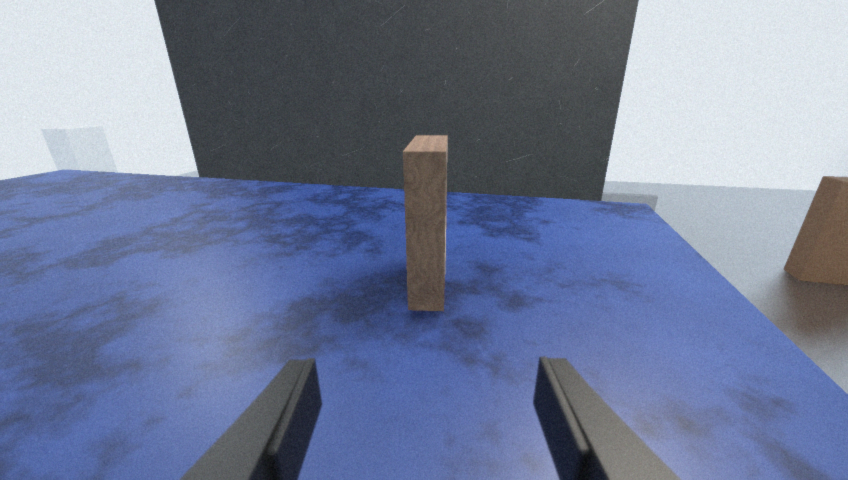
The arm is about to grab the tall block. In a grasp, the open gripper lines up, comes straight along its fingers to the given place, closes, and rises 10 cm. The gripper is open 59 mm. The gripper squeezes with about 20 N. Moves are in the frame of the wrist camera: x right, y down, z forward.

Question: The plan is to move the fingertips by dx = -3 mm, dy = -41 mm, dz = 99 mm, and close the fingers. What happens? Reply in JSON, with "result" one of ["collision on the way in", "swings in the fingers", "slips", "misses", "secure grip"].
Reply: {"result": "secure grip"}
